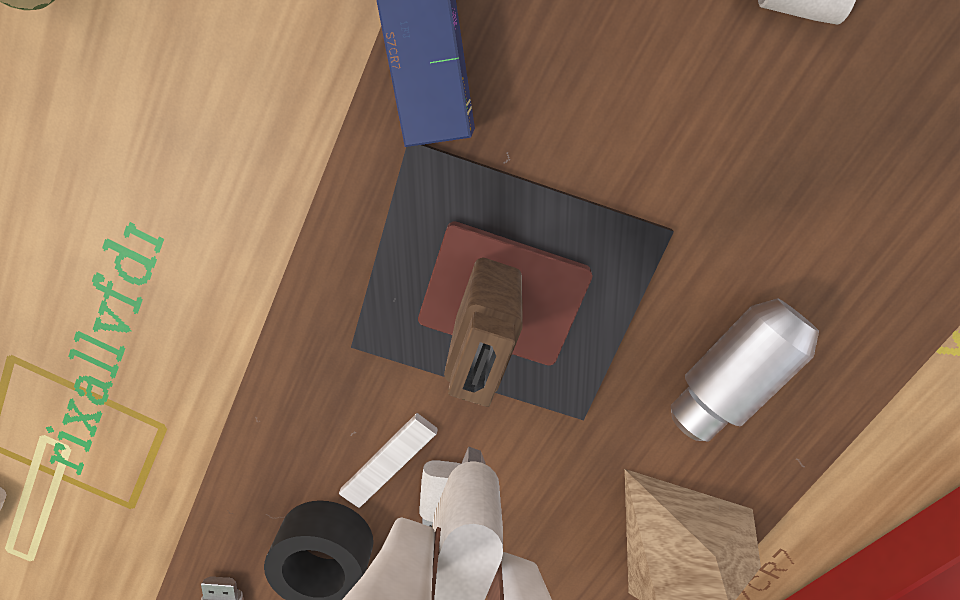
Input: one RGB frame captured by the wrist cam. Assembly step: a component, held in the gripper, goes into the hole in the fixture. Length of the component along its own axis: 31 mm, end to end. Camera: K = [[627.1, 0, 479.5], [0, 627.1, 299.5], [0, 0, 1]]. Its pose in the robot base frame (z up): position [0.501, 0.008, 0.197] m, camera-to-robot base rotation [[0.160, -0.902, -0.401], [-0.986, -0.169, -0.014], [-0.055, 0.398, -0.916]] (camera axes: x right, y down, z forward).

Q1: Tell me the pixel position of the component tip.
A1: x=466, y=479
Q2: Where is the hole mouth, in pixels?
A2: x=480, y=369
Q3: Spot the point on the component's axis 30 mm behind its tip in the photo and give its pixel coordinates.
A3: x=464, y=567
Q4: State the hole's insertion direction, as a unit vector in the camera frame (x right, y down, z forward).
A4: [0.06, -0.40, 0.92]
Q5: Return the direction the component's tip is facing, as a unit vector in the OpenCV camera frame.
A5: [-0.01, -0.18, 0.98]
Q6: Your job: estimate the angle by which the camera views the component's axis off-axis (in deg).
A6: 26.6 deg
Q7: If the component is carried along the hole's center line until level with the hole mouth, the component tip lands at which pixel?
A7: x=477, y=383
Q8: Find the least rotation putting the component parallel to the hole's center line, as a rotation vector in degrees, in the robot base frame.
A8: [-2, -13, 0]
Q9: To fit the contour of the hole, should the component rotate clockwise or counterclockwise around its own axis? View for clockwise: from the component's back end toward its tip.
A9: counterclockwise
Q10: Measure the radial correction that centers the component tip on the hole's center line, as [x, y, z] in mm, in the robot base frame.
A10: [4.5, -0.1, 0.0]
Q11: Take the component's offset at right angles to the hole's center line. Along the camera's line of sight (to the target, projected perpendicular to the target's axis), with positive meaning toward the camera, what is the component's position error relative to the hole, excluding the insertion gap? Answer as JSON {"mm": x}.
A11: {"mm": -4.5}
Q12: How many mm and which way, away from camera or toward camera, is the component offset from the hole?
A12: 4.5 mm away from the camera.
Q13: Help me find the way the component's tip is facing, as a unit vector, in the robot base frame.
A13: [-0.23, 0.03, -0.97]
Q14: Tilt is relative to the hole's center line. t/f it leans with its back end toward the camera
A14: true
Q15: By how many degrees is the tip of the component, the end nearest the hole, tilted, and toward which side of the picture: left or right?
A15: 2.4° to the left
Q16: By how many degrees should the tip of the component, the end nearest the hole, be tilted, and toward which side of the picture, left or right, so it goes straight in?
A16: 2.4° to the right
